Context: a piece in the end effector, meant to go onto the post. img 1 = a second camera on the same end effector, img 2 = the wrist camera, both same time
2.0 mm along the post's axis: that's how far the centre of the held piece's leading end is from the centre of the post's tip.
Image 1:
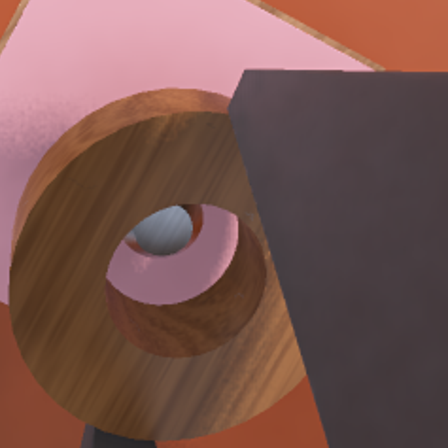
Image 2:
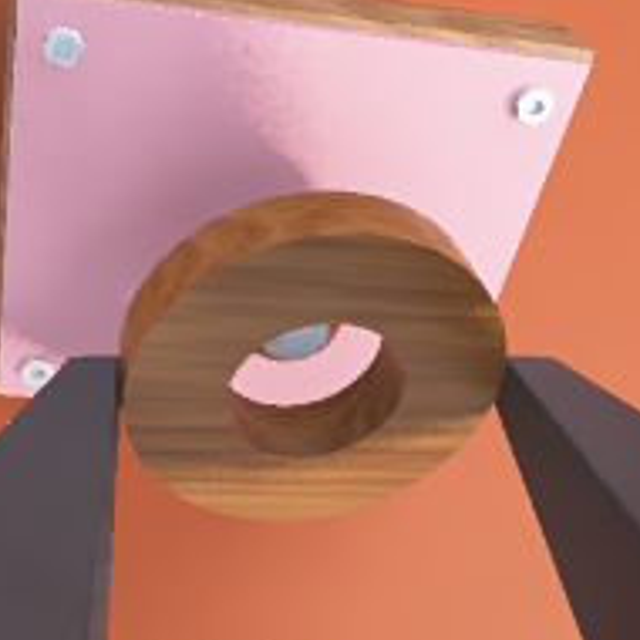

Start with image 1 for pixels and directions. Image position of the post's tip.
(163, 229)

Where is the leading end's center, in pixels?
(168, 237)

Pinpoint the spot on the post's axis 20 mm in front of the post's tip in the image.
(201, 370)

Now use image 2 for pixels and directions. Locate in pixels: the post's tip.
(293, 332)

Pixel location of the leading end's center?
(298, 344)

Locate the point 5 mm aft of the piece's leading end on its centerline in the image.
(309, 374)

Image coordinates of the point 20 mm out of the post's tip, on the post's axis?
(325, 461)

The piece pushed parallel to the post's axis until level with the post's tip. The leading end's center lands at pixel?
(296, 333)

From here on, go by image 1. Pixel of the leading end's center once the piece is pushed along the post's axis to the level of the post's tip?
(165, 227)

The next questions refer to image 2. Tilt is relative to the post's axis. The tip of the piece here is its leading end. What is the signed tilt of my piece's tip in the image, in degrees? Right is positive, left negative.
-3°

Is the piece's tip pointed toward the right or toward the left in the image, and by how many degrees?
Toward the left, 3°

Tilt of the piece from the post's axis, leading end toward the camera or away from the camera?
toward

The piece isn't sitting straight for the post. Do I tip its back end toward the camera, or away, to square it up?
Toward

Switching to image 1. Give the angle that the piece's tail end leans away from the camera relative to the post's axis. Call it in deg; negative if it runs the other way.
-1

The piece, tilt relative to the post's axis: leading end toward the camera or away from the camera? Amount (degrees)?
1° away
